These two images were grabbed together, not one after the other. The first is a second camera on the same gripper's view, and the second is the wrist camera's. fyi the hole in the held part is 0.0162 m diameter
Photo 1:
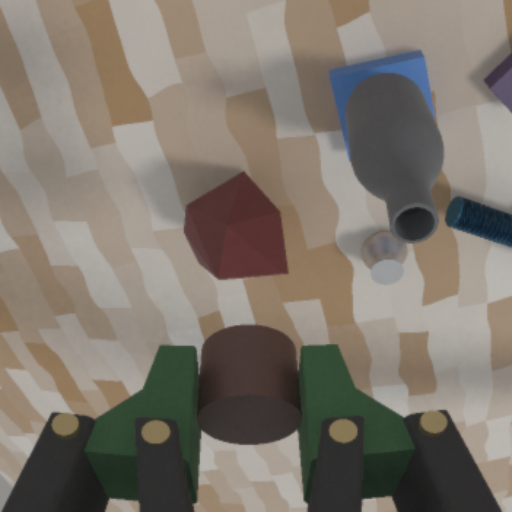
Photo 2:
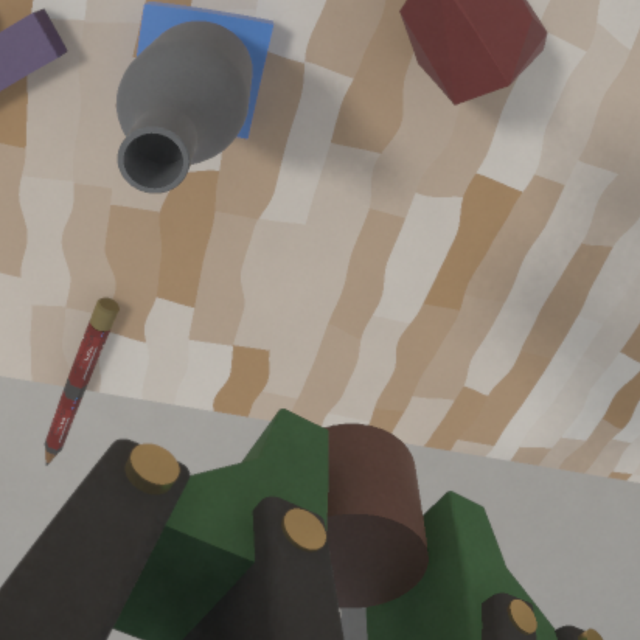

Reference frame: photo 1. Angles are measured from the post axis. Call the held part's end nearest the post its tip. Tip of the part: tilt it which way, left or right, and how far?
6° to the right
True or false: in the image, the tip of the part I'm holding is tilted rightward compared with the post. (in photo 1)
False
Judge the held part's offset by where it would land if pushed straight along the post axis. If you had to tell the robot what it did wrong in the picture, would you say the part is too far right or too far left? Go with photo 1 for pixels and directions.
I'd say it's too far left.
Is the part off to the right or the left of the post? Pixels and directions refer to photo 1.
It's off to the left.
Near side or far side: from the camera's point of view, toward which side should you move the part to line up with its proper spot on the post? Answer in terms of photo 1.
Far side
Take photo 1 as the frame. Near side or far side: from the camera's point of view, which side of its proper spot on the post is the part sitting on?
Near side
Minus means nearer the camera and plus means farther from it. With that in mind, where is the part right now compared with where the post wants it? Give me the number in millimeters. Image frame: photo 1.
-11 mm
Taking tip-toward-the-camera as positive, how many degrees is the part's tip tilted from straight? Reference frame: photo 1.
5 degrees
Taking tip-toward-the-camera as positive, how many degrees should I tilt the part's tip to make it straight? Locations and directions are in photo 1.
-5 degrees
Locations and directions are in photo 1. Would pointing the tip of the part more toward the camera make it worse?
Yes
